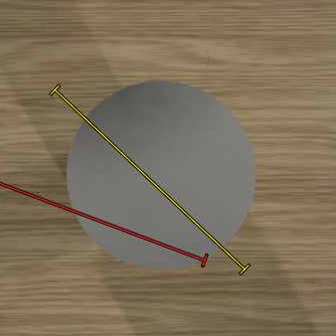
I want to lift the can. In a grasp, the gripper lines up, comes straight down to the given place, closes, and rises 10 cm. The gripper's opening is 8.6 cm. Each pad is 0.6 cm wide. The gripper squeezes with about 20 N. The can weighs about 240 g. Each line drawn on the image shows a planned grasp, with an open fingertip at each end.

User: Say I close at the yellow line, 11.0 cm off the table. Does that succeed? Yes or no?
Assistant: Yes
